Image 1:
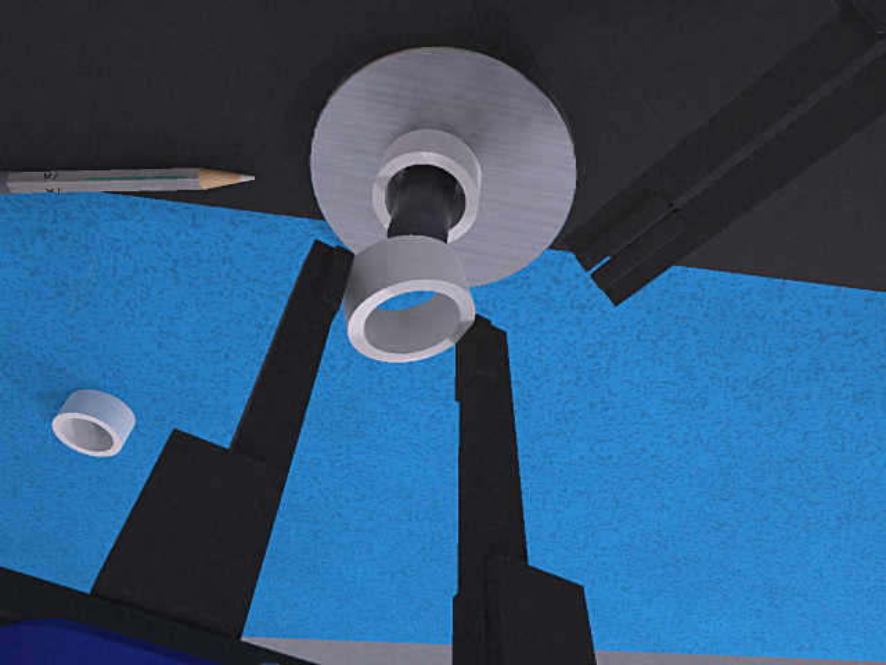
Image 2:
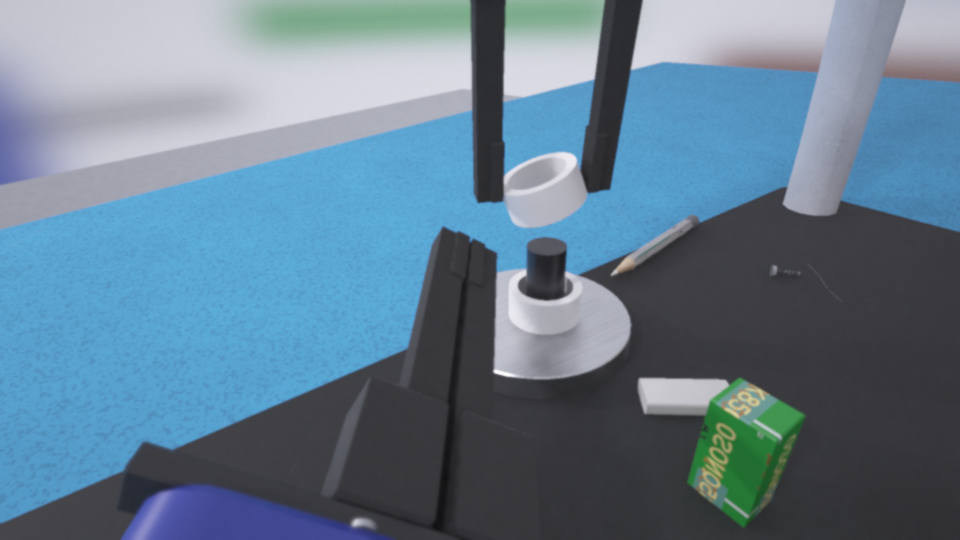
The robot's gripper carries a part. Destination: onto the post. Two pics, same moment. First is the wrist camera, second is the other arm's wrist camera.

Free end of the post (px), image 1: (417, 237)
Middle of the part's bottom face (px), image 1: (401, 279)
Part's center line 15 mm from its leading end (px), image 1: (410, 315)
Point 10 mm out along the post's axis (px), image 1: (413, 254)
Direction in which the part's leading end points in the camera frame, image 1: [-0.22, -0.78, 0.59]
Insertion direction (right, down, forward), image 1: [0.09, -0.66, 0.74]
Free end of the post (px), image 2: (546, 245)
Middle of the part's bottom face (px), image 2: (548, 205)
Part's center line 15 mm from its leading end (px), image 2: (538, 178)
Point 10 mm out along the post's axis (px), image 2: (547, 227)
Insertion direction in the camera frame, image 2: [0.02, 0.87, 0.50]
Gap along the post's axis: 20.8 mm
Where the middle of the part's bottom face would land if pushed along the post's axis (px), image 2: (547, 243)
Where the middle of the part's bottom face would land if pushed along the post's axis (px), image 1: (410, 242)

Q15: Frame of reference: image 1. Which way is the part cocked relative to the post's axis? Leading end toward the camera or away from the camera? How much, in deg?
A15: Toward, 7°

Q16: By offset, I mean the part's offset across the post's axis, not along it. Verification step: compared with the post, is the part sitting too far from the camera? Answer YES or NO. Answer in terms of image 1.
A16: YES

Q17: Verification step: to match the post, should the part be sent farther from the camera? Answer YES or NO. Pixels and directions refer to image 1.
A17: NO

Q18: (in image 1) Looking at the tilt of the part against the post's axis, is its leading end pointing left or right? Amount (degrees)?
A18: Left, 20°

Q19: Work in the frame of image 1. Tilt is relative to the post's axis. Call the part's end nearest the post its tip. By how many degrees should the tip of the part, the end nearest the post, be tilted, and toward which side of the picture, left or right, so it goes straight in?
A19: 20° to the right

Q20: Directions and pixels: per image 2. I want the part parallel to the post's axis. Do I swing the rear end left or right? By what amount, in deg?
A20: Right, 20°

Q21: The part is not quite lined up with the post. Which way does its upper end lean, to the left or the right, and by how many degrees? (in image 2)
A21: To the left, 20°
